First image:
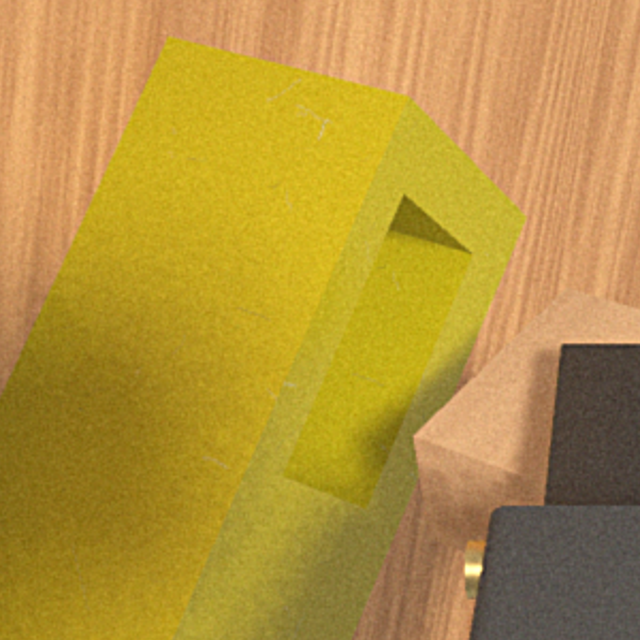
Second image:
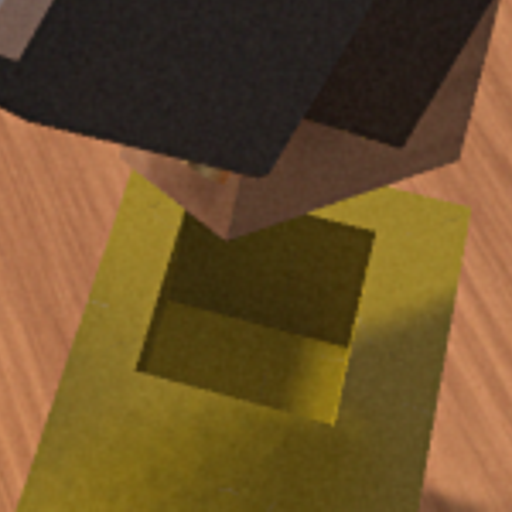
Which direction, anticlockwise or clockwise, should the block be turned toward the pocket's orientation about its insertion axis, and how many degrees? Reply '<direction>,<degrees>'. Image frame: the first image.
anticlockwise,38
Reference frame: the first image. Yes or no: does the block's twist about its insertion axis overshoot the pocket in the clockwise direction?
Yes
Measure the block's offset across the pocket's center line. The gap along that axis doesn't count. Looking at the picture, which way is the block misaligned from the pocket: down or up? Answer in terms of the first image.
Down
